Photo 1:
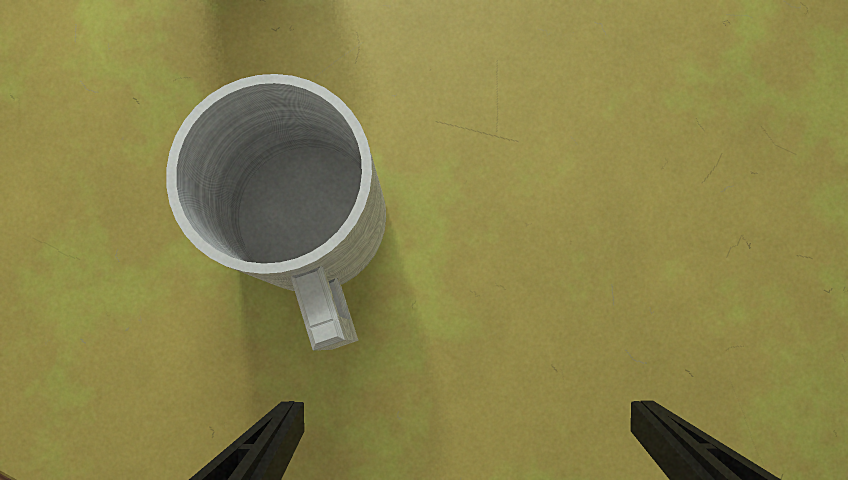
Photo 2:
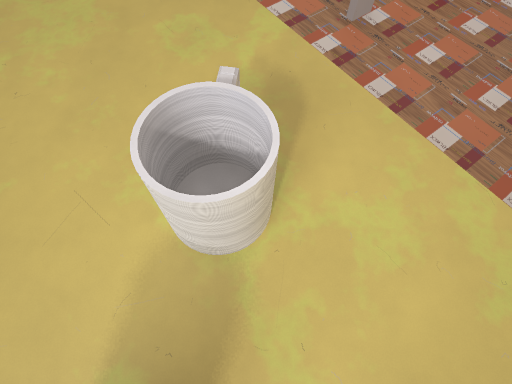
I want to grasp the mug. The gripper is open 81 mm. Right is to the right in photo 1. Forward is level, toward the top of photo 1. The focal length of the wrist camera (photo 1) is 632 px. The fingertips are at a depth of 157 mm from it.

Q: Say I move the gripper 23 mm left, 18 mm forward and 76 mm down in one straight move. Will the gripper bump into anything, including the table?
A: No

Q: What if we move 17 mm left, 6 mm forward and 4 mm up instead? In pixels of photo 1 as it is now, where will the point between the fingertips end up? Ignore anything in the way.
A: (396, 390)
